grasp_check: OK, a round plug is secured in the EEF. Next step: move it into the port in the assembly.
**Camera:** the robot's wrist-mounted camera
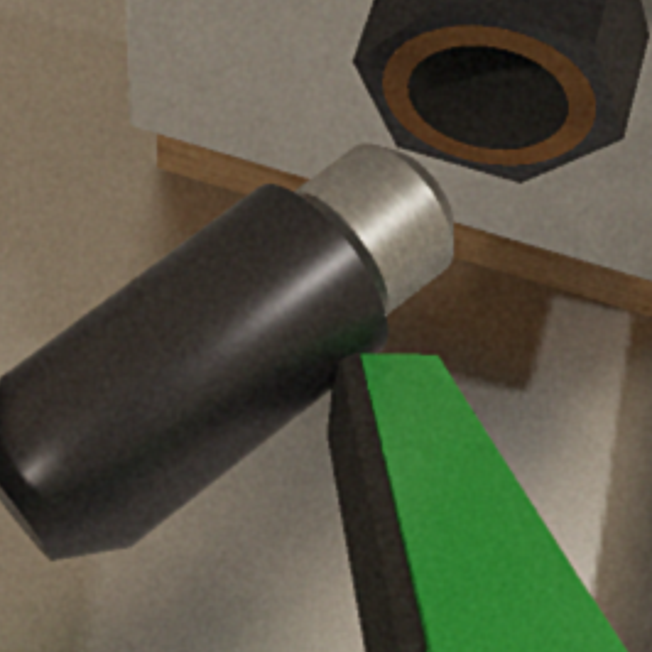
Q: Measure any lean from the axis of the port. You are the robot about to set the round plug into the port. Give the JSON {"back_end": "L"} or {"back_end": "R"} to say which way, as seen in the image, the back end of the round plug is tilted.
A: {"back_end": "L"}
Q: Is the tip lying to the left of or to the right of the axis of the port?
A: left
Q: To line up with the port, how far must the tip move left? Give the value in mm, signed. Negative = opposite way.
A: -4
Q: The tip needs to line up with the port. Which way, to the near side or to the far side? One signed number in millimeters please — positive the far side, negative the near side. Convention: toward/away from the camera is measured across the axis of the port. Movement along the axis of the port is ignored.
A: -7
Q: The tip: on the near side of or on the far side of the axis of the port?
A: far side
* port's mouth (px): [486, 100]
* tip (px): [415, 196]
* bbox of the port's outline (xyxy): [407, 44, 568, 149]
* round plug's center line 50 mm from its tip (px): [47, 476]
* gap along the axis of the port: 9 mm
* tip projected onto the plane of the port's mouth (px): [436, 130]
